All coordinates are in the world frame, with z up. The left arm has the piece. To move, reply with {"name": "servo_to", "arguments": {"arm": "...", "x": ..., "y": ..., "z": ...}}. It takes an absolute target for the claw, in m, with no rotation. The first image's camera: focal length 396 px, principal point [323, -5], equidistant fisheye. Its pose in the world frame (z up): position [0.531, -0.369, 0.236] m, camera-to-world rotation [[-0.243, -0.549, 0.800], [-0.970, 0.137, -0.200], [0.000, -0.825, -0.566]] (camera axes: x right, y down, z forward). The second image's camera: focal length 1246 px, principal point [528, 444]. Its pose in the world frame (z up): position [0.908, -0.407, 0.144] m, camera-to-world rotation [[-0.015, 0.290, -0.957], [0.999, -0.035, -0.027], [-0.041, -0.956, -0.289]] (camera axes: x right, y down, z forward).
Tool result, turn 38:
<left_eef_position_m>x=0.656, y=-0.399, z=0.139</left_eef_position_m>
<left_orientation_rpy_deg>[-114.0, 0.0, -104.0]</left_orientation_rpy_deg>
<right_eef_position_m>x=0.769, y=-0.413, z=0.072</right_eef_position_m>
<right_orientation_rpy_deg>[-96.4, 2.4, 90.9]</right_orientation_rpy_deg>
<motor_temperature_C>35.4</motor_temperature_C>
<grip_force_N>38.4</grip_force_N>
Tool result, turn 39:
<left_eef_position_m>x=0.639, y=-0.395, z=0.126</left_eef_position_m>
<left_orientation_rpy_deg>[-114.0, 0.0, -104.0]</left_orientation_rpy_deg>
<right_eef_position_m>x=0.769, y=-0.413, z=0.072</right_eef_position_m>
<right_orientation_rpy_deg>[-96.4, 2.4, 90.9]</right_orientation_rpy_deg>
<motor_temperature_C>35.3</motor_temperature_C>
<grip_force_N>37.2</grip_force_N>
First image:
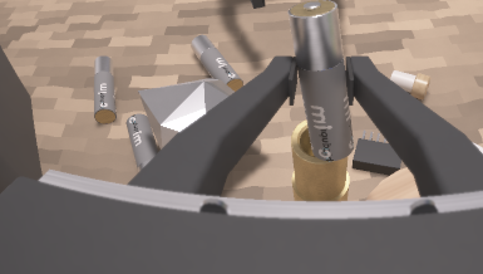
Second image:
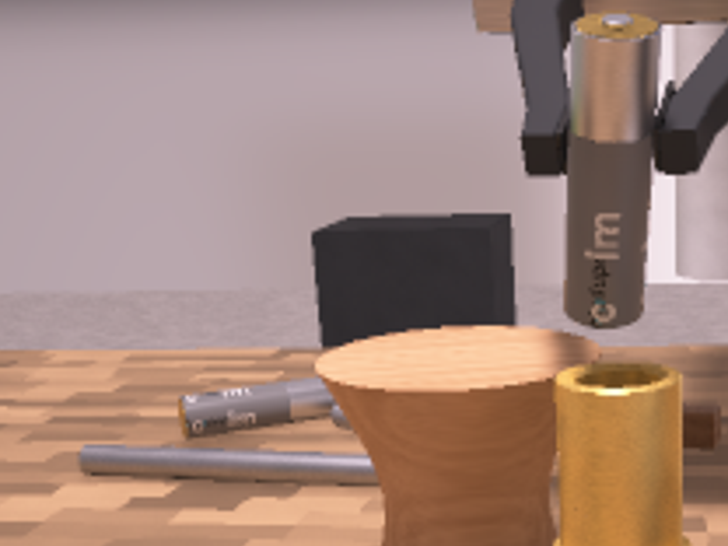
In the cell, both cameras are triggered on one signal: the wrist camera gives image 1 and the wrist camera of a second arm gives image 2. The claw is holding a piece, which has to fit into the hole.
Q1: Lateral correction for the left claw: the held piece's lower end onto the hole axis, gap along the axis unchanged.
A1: {"name": "servo_to", "arguments": {"arm": "left", "x": 0.653, "y": -0.393, "z": 0.126}}
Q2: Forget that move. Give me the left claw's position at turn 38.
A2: x=0.656, y=-0.399, z=0.139
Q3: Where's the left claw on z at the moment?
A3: 0.126
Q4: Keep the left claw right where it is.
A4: {"name": "servo_to", "arguments": {"arm": "left", "x": 0.639, "y": -0.395, "z": 0.126}}
